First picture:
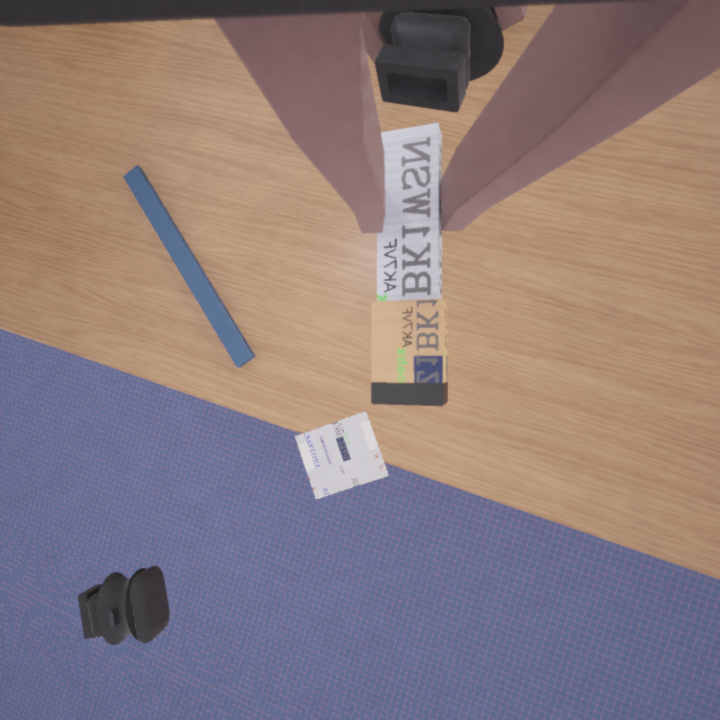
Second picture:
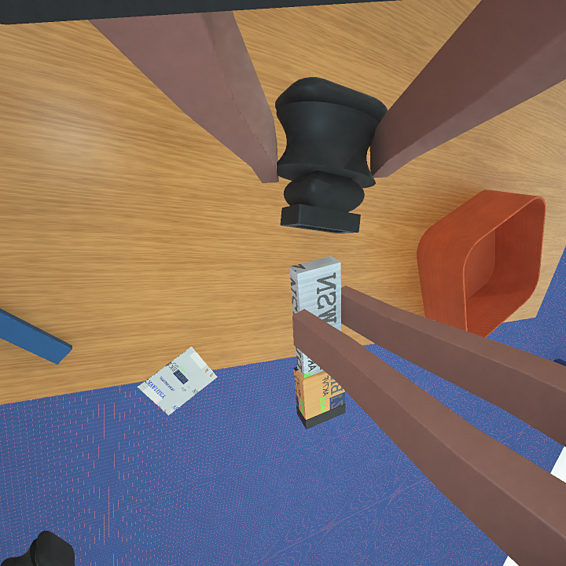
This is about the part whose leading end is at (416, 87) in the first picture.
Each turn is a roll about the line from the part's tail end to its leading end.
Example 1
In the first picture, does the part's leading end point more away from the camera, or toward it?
Toward
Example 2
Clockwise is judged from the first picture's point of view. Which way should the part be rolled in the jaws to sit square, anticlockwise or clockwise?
Anticlockwise
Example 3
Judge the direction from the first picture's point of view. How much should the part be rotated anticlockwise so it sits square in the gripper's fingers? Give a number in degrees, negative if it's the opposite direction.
+27
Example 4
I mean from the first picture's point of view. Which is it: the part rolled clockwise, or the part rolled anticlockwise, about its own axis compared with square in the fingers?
Clockwise
